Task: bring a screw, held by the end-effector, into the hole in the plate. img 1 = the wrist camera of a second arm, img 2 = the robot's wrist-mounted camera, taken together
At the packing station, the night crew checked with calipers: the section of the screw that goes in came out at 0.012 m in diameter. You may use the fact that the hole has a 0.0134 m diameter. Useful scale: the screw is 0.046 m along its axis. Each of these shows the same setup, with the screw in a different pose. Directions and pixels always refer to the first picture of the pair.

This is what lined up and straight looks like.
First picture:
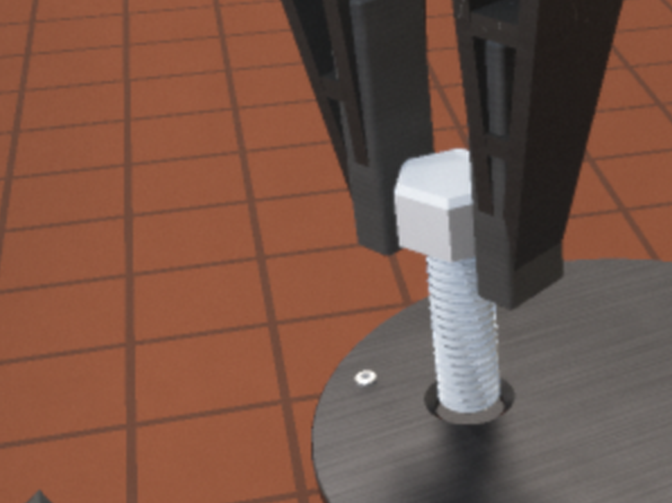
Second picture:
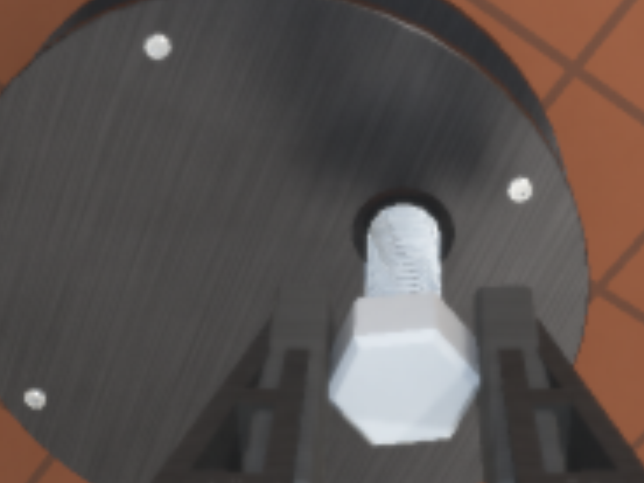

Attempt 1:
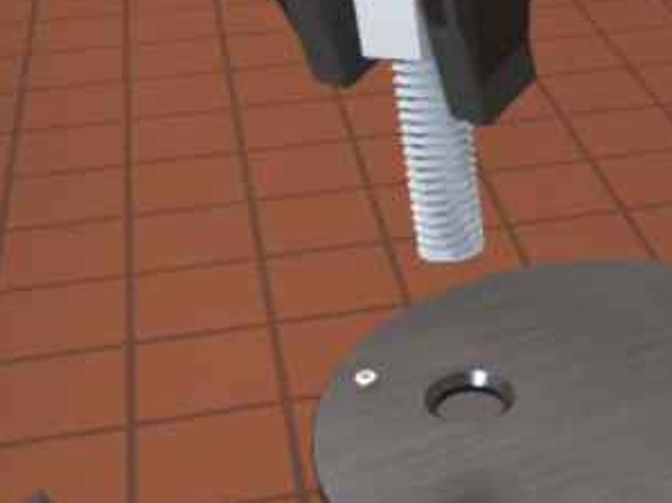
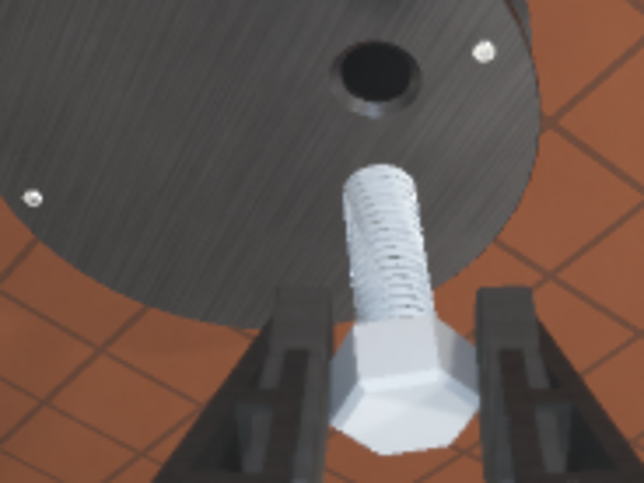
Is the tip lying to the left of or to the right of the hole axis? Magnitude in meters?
0.001 m left
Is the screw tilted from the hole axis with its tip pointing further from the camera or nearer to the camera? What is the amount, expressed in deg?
8° nearer
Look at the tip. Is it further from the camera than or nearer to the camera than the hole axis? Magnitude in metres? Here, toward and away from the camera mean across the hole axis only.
0.001 m further
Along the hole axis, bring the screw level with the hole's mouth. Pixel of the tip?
[462, 393]
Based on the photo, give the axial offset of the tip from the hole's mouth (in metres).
0.031

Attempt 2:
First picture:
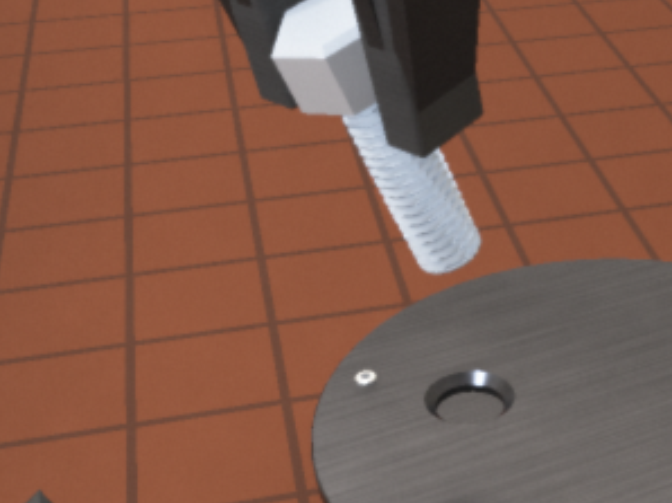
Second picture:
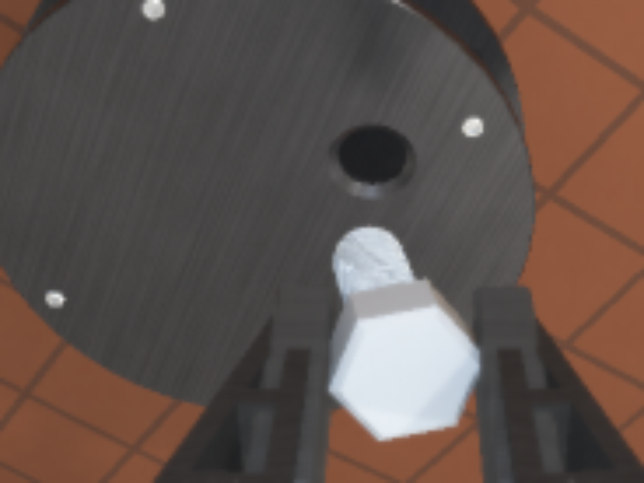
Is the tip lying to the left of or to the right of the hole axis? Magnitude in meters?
0.002 m left
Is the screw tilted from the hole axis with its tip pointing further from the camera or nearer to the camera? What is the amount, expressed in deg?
7° further
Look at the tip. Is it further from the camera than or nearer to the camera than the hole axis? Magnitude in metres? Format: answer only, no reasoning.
0.001 m nearer
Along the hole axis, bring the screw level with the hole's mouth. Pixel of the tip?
[462, 402]
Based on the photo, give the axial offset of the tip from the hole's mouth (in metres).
0.032

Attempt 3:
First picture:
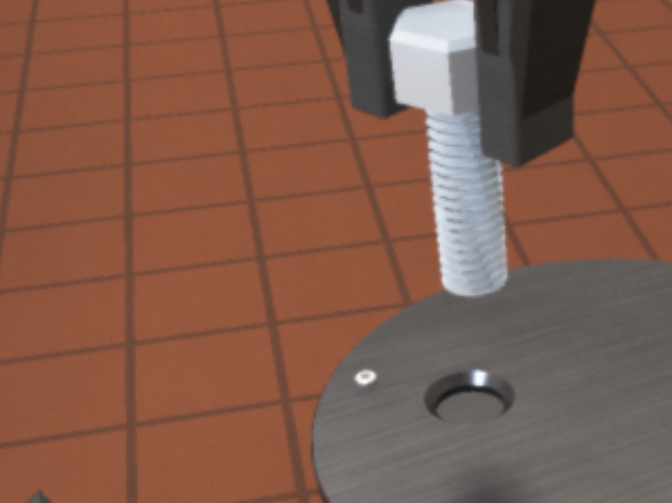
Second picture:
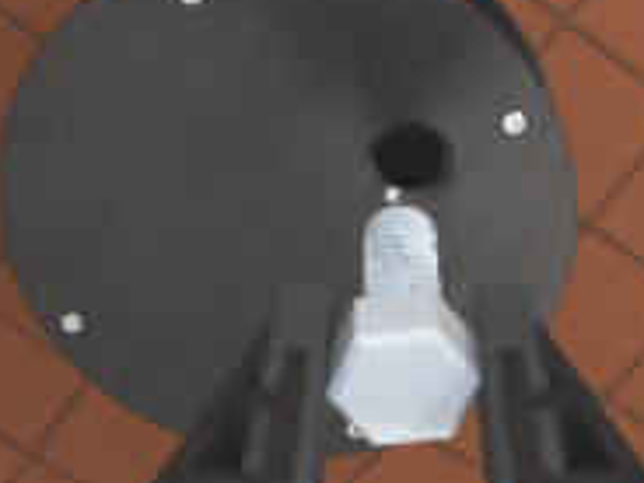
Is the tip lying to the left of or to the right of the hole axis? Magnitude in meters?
0.002 m right
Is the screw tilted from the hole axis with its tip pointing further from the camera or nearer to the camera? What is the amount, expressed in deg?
0°
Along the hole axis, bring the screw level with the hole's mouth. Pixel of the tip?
[482, 396]
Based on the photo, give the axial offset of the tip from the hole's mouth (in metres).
0.025

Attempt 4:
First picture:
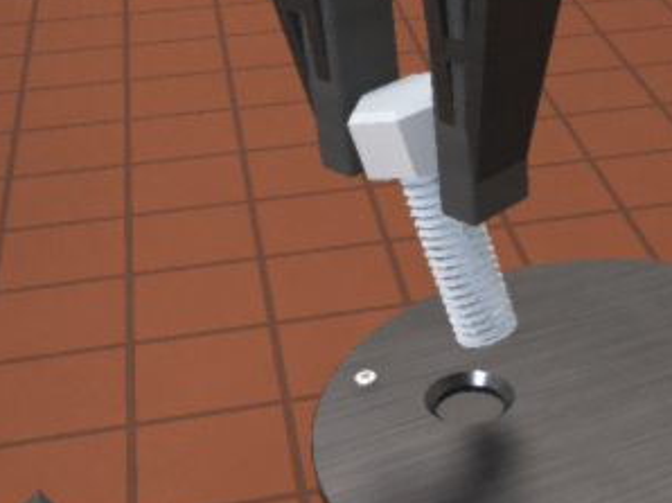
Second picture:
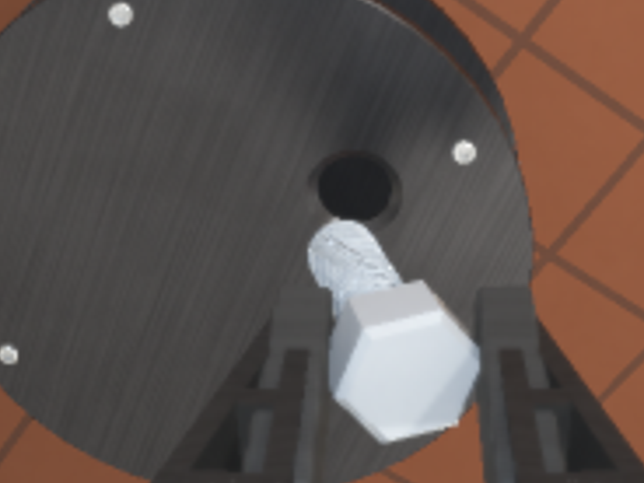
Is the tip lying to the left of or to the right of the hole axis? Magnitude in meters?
0.004 m right
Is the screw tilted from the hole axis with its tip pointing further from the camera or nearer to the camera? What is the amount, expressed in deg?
7° nearer
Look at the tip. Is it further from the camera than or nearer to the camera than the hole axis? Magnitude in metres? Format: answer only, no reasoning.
0.002 m further
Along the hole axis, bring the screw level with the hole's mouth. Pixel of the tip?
[491, 390]
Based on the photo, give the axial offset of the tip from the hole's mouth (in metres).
0.013

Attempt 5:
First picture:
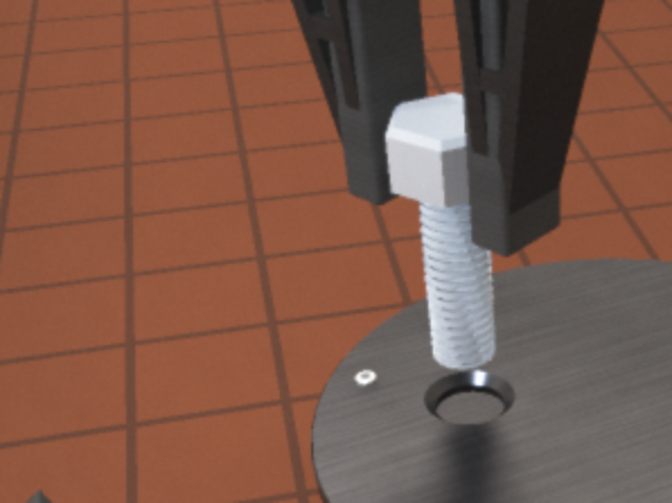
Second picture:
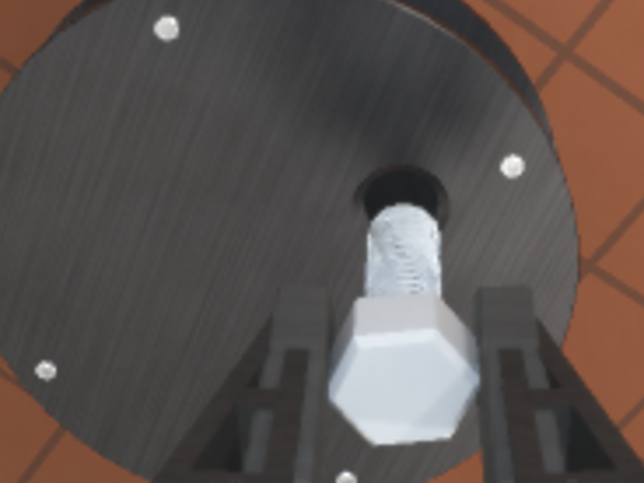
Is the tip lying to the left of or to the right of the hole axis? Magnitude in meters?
0.000 m
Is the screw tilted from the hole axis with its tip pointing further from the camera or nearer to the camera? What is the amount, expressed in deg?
0°
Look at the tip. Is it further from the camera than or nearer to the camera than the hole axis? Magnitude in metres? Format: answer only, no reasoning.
0.000 m
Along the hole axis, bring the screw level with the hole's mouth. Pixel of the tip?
[467, 396]
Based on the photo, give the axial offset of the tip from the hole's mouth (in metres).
0.010
